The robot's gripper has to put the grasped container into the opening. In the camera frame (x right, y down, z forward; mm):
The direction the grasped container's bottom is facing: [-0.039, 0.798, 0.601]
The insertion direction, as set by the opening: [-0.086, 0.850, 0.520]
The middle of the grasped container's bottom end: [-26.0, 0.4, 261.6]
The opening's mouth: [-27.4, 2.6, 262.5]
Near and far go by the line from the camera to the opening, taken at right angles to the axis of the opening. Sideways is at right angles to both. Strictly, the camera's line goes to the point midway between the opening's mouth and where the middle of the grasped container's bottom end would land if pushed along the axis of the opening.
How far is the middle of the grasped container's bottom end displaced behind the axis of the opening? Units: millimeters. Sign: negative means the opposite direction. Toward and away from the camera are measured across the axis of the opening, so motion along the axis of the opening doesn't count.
0.2
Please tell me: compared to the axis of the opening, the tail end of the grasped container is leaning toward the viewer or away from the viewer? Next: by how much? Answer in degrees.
5° toward
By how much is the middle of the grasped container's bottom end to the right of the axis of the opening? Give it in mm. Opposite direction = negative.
1.2
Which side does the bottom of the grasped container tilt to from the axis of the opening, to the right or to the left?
right
